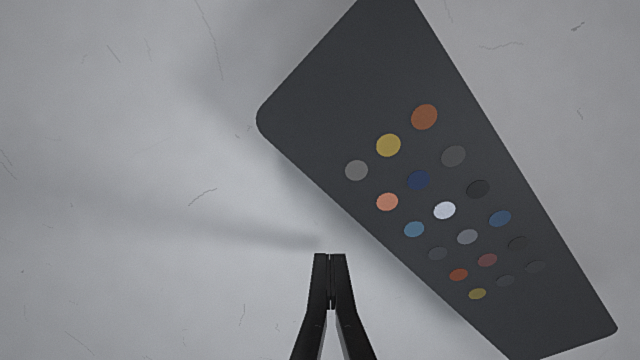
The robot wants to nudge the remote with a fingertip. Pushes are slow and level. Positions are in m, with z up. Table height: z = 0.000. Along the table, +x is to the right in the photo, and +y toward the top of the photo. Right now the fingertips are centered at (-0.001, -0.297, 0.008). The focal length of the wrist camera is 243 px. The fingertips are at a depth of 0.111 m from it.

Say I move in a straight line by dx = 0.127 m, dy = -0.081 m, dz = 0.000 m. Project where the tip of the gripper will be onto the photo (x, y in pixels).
(533, 356)

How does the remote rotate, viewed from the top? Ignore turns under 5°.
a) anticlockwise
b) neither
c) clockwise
b
